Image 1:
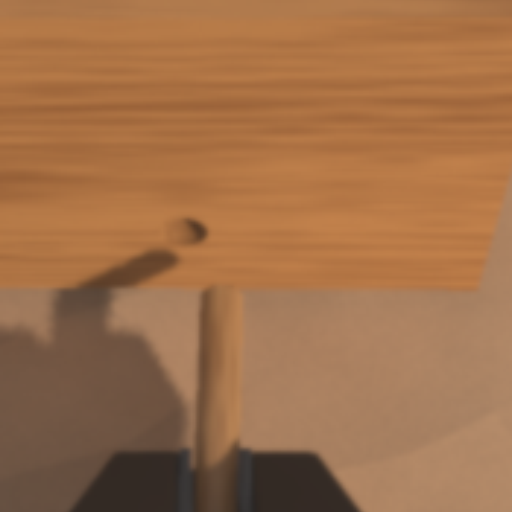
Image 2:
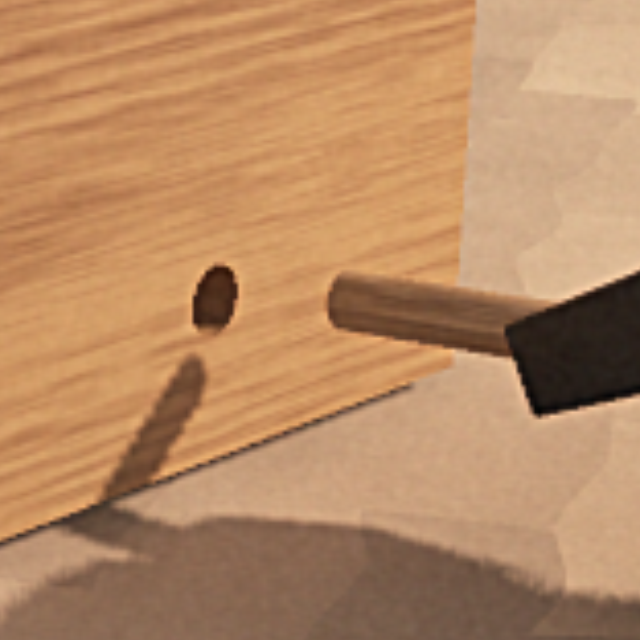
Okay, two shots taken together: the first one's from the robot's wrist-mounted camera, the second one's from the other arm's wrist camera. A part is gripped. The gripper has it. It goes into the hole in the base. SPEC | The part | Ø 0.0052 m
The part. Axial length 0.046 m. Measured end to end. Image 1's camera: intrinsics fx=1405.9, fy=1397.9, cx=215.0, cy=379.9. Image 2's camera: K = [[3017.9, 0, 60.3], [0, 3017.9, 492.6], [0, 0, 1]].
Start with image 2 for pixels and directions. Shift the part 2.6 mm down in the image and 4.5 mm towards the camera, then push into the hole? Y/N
No. Swing the part's back end 3° down in the image, pivoting on its tip. Then make that move, and slide it straight in.
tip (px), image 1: (221, 295)
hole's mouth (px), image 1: (182, 231)
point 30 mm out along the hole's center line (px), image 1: (174, 452)
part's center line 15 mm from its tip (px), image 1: (218, 403)
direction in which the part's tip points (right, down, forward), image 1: [0.03, -0.87, 0.49]
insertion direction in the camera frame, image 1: [0.02, -0.90, 0.44]
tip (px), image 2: (342, 299)
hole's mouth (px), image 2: (214, 301)
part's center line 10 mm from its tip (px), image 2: (442, 315)
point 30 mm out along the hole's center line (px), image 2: (515, 372)
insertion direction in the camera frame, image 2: [-0.77, -0.23, 0.60]
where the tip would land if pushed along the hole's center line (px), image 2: (250, 278)
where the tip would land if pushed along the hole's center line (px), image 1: (223, 227)
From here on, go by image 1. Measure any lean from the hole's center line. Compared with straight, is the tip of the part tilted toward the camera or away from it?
The tip is tilted 3° away from the camera.
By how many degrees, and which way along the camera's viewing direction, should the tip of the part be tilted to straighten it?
3° toward the camera
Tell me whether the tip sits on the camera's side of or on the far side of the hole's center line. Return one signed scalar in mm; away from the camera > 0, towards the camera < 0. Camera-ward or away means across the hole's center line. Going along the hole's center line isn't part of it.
-1.3
